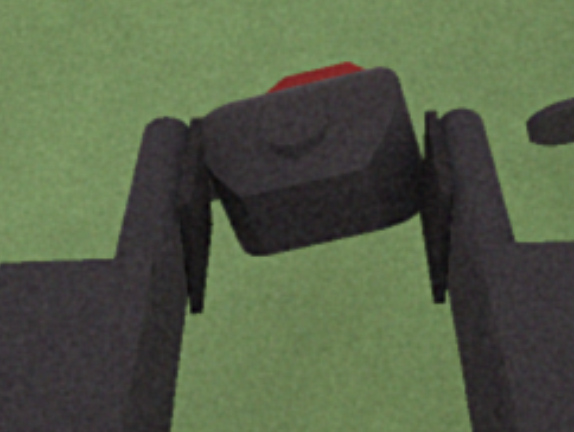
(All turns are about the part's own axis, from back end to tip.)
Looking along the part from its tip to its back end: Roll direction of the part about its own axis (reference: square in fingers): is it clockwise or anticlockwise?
clockwise

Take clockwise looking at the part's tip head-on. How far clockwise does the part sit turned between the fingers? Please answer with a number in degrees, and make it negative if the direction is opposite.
15.4

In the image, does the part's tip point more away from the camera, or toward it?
away

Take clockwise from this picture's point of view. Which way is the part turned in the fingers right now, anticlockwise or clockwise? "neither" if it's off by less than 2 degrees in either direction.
anticlockwise
